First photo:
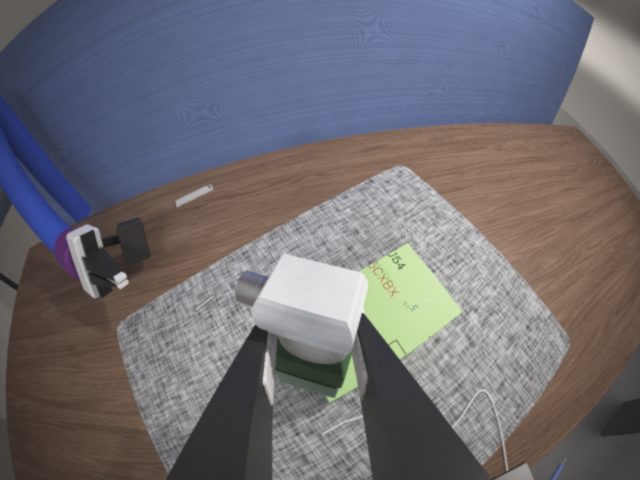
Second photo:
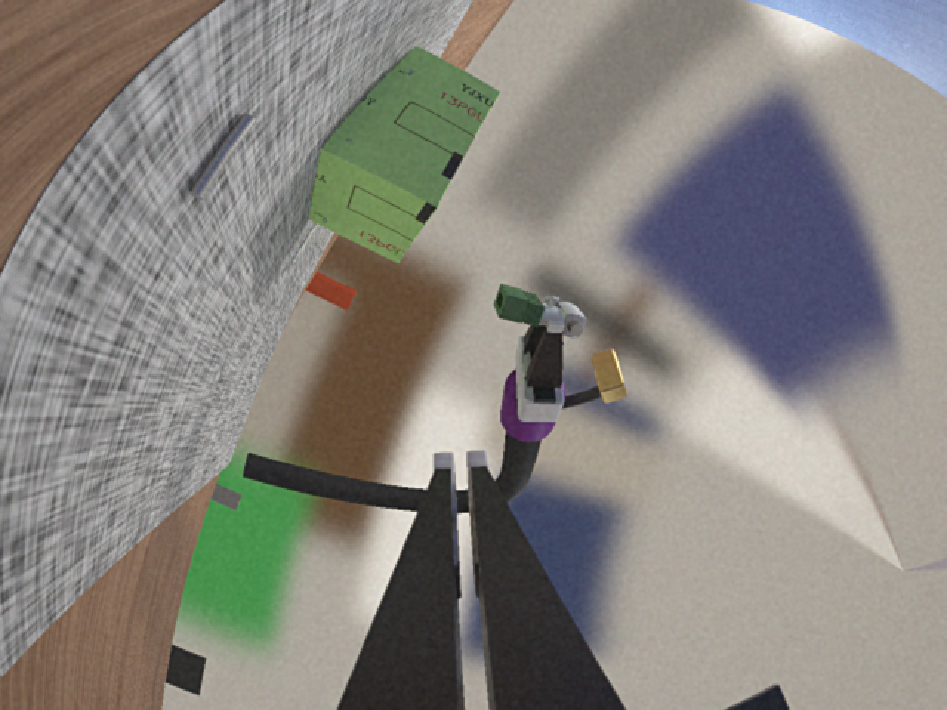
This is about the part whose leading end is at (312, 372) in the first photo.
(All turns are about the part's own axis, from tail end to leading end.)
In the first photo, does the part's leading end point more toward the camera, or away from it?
Away

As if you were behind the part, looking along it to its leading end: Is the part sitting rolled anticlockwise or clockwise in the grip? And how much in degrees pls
Clockwise, 21.0°

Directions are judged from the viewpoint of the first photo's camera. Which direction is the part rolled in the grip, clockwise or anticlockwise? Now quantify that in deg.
Clockwise, 21.0°

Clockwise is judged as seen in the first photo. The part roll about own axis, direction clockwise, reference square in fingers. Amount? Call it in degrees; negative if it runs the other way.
21.0

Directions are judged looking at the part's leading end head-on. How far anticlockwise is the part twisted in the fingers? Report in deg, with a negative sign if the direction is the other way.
21.0
